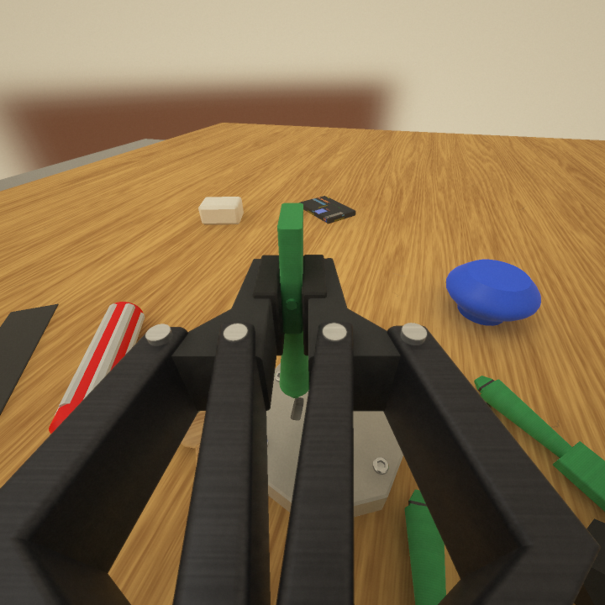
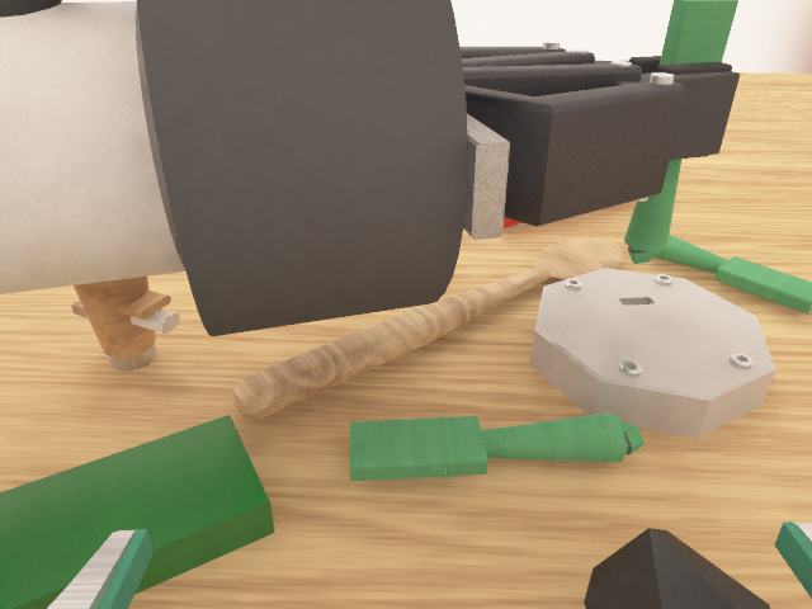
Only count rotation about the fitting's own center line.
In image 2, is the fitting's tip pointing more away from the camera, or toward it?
Away
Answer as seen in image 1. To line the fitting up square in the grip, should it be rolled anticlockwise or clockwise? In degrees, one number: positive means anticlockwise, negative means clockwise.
0
